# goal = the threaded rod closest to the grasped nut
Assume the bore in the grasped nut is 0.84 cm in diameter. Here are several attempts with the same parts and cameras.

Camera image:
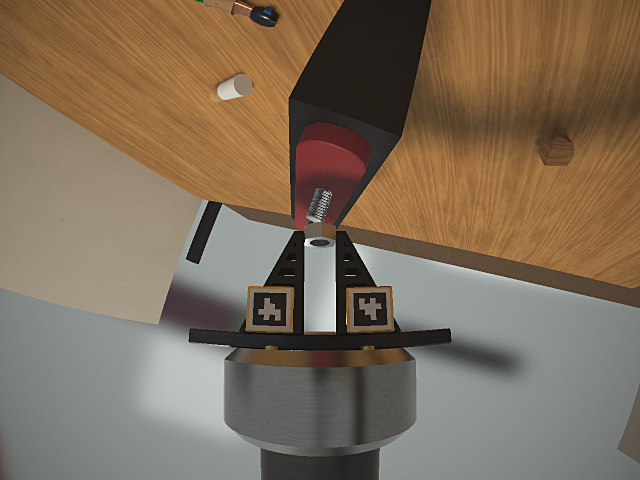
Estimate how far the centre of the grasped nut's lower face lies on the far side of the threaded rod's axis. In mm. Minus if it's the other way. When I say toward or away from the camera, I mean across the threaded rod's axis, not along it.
0.2
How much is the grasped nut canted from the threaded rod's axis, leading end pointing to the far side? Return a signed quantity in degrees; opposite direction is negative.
12
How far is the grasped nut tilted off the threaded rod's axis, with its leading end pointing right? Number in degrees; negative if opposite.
-17
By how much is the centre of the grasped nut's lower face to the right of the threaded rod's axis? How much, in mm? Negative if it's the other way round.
3.5

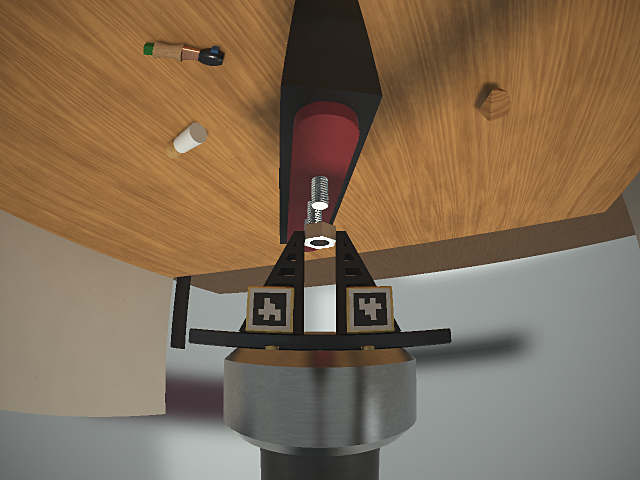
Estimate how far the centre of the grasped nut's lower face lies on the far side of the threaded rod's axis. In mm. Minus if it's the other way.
0.0
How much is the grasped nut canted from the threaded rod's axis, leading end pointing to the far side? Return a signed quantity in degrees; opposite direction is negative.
0
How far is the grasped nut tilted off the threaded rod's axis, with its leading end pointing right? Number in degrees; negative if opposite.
0
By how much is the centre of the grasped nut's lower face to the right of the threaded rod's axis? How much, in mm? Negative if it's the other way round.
0.0

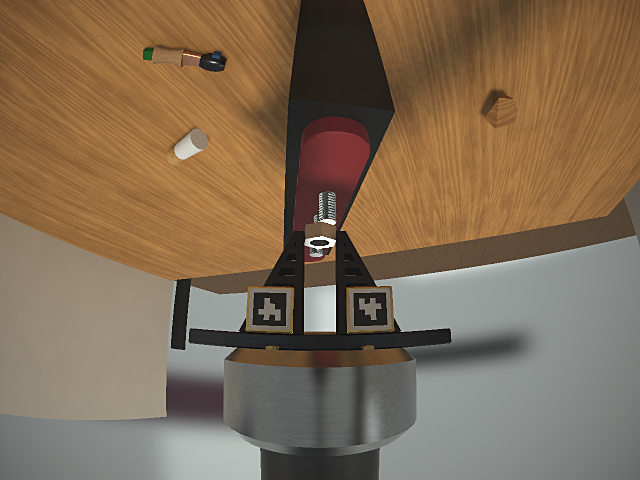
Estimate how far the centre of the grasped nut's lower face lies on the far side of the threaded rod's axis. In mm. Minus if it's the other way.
-0.1
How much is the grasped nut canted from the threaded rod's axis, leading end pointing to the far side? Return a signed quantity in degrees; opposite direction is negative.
0
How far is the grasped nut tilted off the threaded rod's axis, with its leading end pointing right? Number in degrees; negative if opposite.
0
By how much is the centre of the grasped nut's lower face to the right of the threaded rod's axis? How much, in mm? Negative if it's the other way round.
-3.4

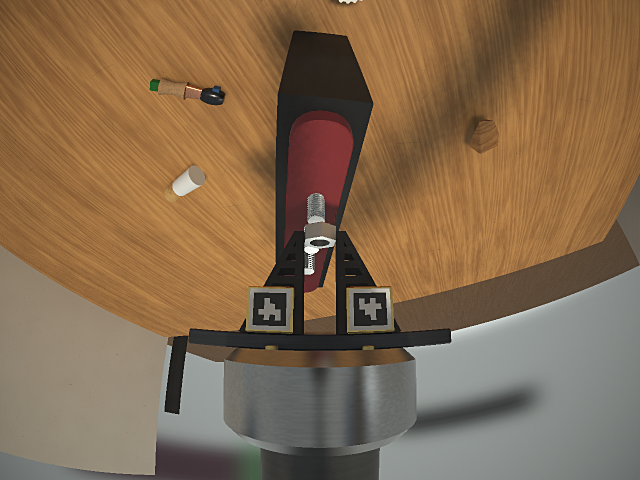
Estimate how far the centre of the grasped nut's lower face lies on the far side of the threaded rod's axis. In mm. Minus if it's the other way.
0.8
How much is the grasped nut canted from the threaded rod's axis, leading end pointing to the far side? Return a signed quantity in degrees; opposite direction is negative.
-14
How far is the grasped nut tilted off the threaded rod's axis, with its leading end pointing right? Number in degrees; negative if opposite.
1
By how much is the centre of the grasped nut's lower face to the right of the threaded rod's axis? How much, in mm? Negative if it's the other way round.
1.5

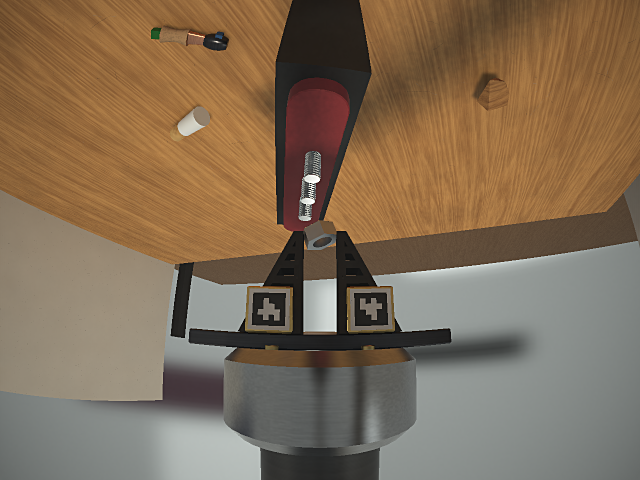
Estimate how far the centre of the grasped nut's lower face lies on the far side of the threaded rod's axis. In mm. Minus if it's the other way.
1.2
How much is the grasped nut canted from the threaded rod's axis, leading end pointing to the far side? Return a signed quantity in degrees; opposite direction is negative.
7
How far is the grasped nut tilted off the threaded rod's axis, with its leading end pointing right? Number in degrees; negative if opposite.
-20
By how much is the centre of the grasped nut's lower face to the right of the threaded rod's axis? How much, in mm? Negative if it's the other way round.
3.5

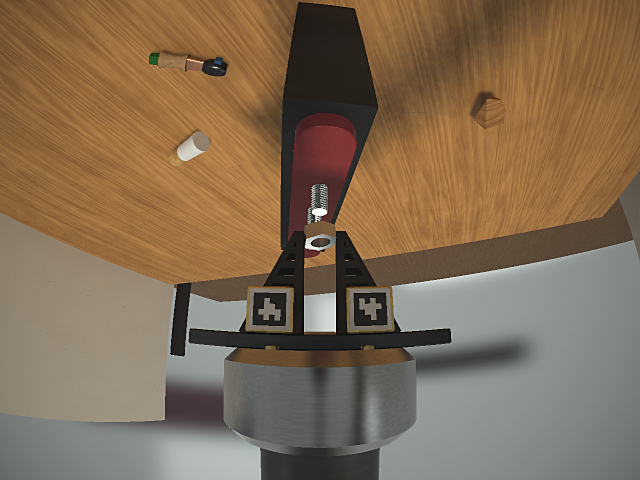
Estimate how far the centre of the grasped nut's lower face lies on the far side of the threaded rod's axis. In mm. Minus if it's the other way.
-6.5
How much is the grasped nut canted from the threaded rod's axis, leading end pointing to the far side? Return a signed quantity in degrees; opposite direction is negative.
5
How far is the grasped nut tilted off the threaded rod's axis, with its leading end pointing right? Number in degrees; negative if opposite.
-6
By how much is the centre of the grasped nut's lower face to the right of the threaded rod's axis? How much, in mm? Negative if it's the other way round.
-0.3

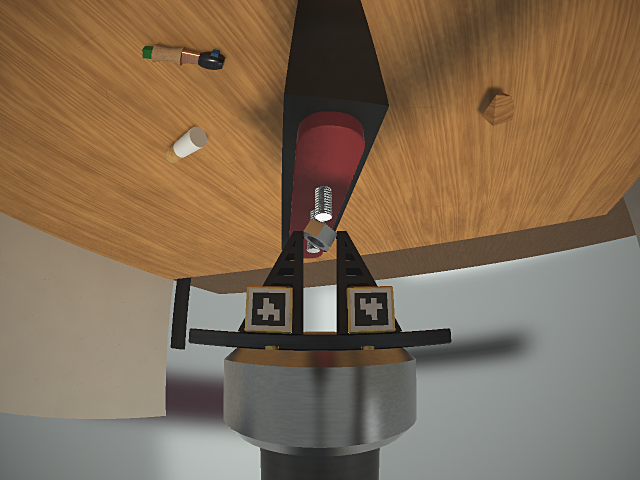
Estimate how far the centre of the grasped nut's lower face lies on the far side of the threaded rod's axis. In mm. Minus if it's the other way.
0.0
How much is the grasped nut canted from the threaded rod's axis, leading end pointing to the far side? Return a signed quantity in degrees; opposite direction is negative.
-1
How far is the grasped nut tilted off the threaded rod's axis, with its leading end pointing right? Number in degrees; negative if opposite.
30
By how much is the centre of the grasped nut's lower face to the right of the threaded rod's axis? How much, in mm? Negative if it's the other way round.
0.0

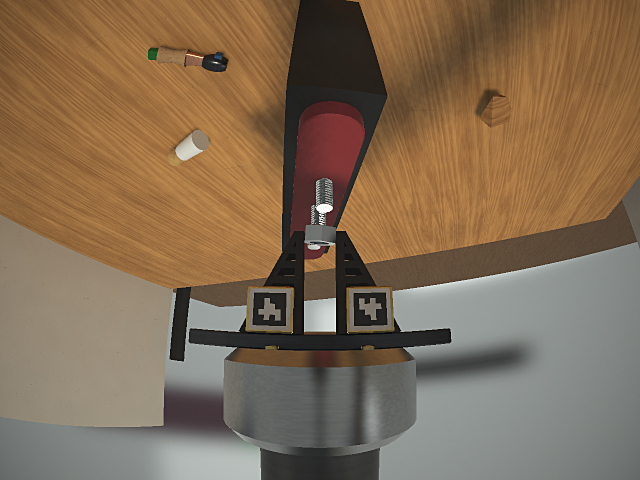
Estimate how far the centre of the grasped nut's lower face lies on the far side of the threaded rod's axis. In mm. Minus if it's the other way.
0.8
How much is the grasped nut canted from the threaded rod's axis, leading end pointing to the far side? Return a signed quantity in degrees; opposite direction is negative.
-16
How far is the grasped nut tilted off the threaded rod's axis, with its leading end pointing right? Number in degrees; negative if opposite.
5
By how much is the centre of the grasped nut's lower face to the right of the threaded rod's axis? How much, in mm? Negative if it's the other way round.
-1.7
